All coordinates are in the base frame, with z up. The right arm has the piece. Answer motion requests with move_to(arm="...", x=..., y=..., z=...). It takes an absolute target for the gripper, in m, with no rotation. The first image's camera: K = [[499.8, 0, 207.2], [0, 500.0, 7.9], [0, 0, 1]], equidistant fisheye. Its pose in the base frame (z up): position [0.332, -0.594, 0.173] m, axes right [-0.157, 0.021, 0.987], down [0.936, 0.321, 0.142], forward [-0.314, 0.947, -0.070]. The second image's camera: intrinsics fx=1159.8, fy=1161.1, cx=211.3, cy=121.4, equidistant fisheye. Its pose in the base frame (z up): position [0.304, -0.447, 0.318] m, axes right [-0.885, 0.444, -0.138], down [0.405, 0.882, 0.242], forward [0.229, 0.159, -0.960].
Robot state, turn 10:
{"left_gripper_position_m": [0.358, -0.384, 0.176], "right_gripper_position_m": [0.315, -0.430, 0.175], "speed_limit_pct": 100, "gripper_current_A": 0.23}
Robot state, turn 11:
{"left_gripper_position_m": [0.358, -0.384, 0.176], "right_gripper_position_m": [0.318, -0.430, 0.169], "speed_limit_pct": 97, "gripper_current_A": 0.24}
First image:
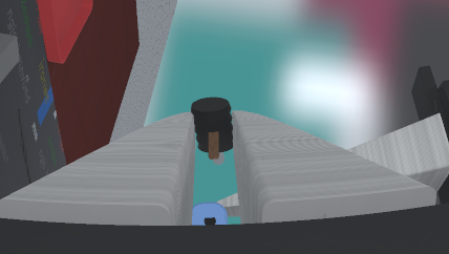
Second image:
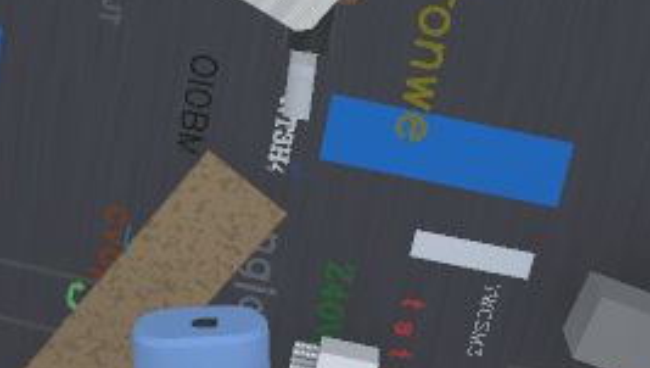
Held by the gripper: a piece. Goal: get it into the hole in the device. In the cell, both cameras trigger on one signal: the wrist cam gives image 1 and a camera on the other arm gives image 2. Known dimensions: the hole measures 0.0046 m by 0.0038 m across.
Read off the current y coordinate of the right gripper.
-0.430 m

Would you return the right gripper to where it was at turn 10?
move_to(arm="right", x=0.315, y=-0.430, z=0.175)

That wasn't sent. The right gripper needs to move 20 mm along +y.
move_to(arm="right", x=0.318, y=-0.410, z=0.169)

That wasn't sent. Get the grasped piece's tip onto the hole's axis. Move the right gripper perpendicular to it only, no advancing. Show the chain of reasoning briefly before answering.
Now at [0.318, -0.430, 0.169]
Move by [0.013, -0.005, -0.002]
x: 0.318 + 0.013 = 0.331
y: -0.430 - 0.005 = -0.435
z: 0.169 - 0.002 = 0.167
Answer: move_to(arm="right", x=0.331, y=-0.435, z=0.167)
